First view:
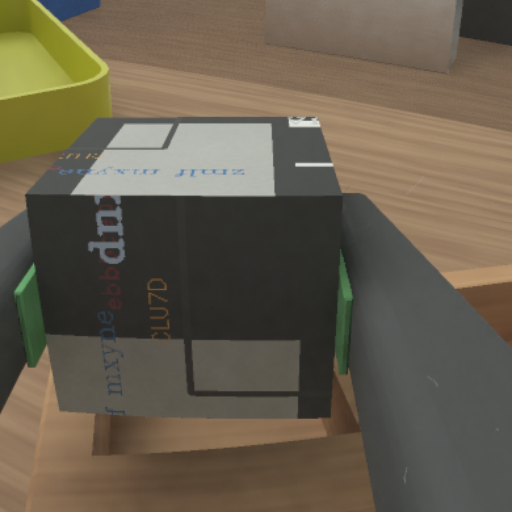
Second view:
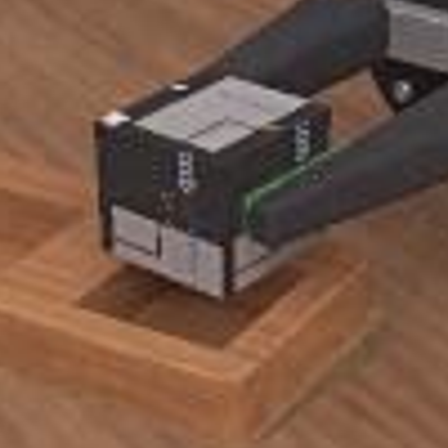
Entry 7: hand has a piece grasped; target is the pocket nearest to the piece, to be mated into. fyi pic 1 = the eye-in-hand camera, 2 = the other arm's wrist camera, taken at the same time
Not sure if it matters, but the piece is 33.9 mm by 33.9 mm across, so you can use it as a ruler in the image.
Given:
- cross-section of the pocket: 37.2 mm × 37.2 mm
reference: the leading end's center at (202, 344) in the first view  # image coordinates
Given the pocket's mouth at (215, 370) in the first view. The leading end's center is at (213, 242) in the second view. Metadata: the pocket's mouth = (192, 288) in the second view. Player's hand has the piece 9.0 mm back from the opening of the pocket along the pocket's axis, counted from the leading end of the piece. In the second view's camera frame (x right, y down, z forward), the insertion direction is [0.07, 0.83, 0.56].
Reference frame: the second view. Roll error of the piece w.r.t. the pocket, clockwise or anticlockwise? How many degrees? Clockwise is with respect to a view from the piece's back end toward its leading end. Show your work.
Across its leading end, its midline runs from (155, 219) to (276, 267)
Matched to the pocket, that would run from (147, 224) to (283, 261)
So it's rolled about 9° clockwise
=> 9 deg clockwise
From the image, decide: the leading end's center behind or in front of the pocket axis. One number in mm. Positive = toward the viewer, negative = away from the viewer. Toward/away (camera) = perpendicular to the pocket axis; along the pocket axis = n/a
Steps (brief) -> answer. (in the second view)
The second view: leading end at (213, 242), pocket at (192, 288)
The first view: leading end at (202, 344), pocket at (215, 370)
Let g be the gap along the axis, d the offset away from the second view's camera, and s the offset to the right in the second view
s ≈ 4.8 mm
In the second view it looks 9.6 mm out along the axis: 0.87 g + 0.5 d = 9.6
In the first view it looks 3.9 mm out along the axis: 0.81 g - 0.46 d - 0.35 s = 3.9
Solving: g = 8.9 mm, d = 3.6 mm
=> -3.6
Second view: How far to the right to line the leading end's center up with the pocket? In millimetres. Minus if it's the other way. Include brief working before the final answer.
Leading end at (213, 242), pocket at (192, 288)
Gap along the axis ≈ 9.0 mm
Pushed straight in, it lands at (214, 279)
Its miss has a component of 22.4 px to the right
Scale that way ≈ 4.66 px/mm
Offset = 22.4 / 4.66 = 4.8 mm
=> -4.8
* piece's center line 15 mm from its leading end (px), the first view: (198, 251)
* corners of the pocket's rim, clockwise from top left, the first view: (103, 318), (304, 304), (361, 431), (91, 455)
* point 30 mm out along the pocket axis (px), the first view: (208, 194)
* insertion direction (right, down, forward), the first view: [0.00, 0.95, 0.30]
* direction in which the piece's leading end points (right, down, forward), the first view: [0.00, 0.95, 0.30]
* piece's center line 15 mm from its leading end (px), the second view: (213, 179)
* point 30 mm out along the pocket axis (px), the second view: (189, 161)
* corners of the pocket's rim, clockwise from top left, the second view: (71, 305), (166, 232), (311, 272), (220, 351)
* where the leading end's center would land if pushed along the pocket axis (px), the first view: (205, 393)
